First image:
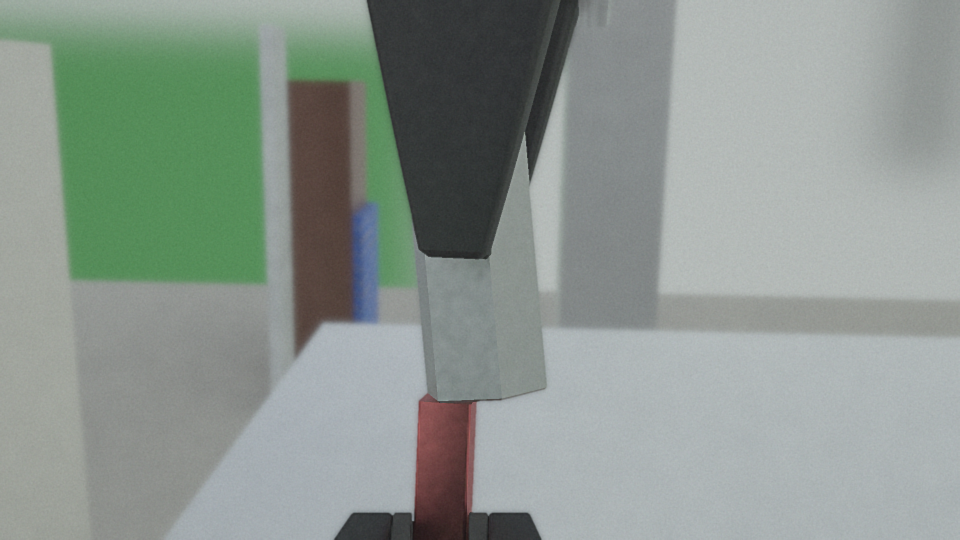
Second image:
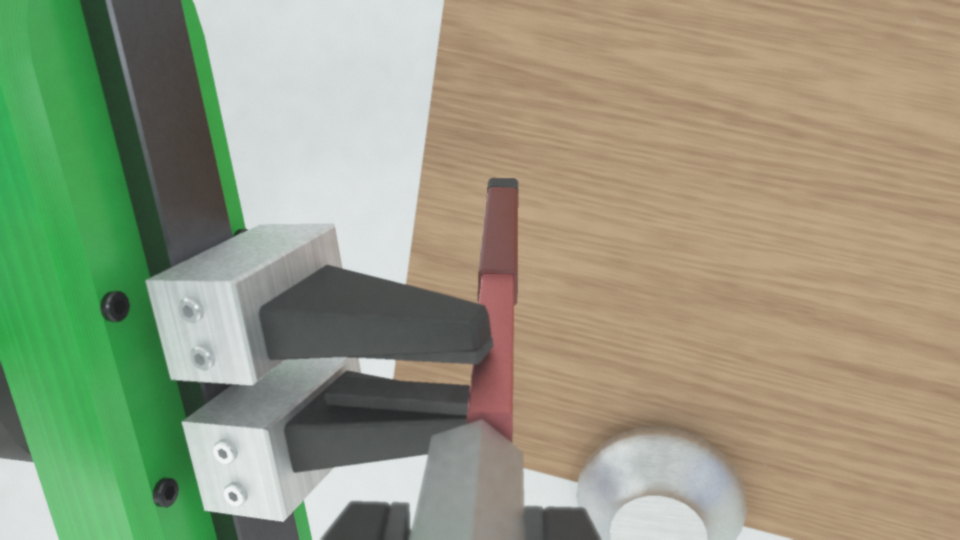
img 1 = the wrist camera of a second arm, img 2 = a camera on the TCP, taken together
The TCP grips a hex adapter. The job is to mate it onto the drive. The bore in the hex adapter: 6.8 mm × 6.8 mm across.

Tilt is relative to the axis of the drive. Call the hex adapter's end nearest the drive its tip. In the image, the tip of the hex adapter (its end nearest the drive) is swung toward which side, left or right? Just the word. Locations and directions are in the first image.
right
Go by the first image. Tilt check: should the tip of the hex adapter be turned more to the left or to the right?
left
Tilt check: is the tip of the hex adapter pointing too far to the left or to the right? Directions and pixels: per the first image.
right
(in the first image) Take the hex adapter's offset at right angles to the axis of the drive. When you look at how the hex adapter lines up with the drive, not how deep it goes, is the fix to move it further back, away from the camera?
Yes
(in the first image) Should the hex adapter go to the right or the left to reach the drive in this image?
The left
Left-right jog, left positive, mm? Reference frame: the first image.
4.4 mm
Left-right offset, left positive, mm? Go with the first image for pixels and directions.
-4.4 mm
